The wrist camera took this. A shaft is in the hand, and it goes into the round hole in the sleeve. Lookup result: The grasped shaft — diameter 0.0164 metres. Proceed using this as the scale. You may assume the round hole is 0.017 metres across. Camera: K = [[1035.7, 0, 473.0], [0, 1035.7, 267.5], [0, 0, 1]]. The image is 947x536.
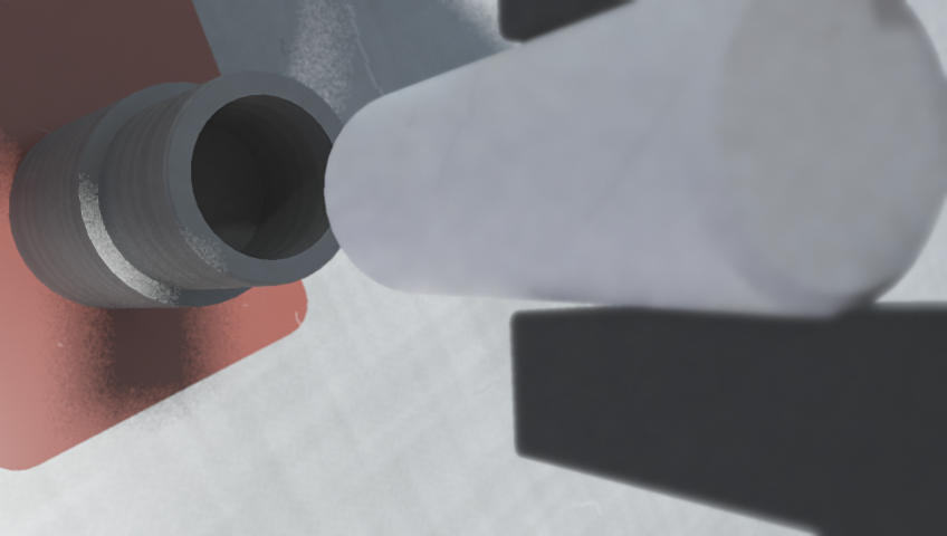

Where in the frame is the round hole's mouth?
[269, 177]
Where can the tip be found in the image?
[415, 193]
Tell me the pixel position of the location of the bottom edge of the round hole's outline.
[286, 258]
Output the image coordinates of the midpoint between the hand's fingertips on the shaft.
[558, 177]
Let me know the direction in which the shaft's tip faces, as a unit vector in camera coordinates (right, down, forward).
[-0.47, 0.00, 0.88]
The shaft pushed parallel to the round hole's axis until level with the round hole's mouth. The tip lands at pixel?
[262, 218]
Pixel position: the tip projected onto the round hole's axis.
[424, 142]
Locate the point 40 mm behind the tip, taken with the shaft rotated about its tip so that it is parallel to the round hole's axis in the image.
[868, 119]
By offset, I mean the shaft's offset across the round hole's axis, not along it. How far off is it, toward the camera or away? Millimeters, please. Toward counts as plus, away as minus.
+2 mm
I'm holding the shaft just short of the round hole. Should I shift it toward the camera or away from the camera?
I should shift it away from the camera.
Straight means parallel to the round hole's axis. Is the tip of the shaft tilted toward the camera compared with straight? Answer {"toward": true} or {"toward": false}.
{"toward": false}
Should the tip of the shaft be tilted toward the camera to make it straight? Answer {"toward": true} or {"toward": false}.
{"toward": true}
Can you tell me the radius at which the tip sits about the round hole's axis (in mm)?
4 mm
